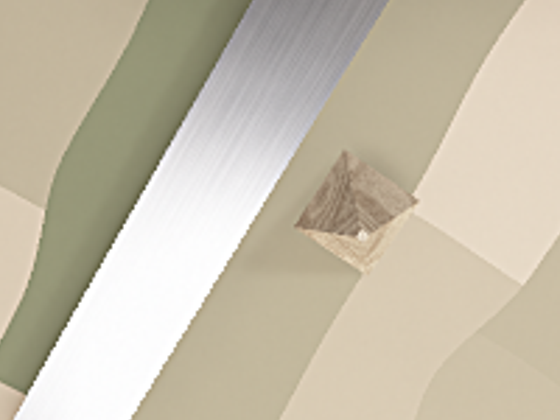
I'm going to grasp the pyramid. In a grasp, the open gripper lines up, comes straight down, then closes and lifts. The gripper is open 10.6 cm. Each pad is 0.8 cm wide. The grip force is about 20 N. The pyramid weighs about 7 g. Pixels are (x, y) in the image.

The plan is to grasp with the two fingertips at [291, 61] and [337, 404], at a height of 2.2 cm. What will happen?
The fingers miss it, and close on air.
